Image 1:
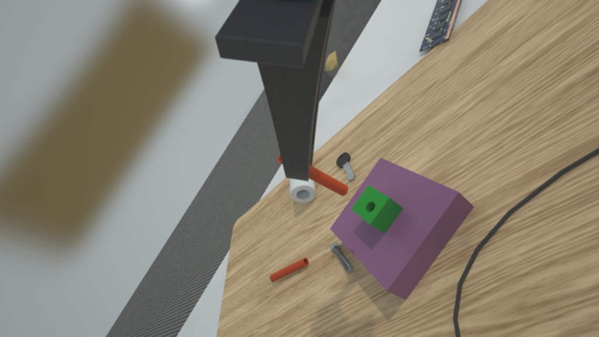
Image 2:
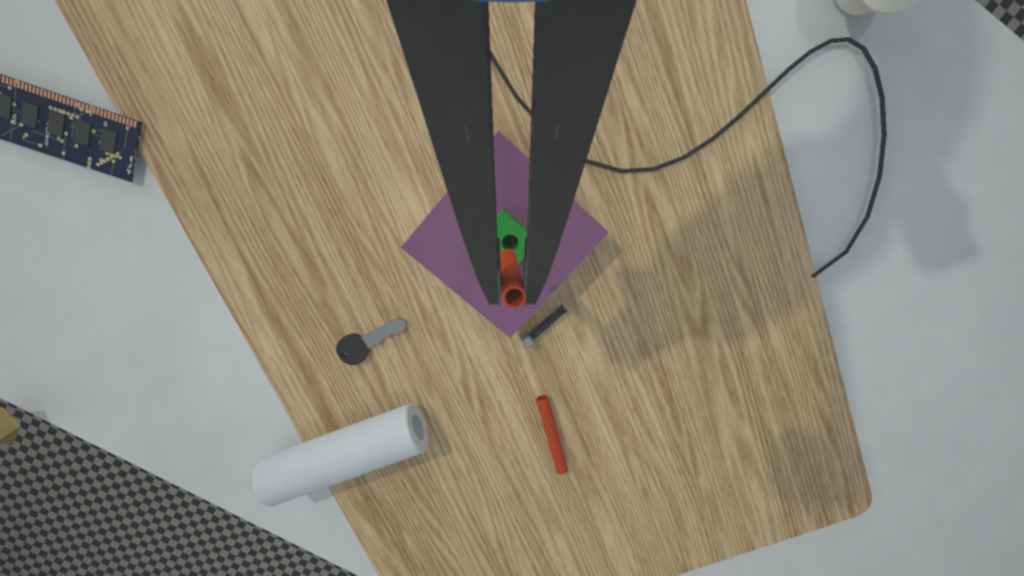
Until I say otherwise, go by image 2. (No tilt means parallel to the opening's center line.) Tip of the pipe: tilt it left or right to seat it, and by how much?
Right by 3°
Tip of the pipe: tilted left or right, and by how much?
Left by 3°
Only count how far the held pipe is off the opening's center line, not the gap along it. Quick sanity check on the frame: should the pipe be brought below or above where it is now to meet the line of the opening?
Above
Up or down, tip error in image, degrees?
Up 4°
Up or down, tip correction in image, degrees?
Down 4°
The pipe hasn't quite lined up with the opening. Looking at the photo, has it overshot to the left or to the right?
It has overshot to the left.
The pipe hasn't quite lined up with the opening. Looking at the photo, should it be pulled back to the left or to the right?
It should be pulled back to the right.
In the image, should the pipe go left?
No
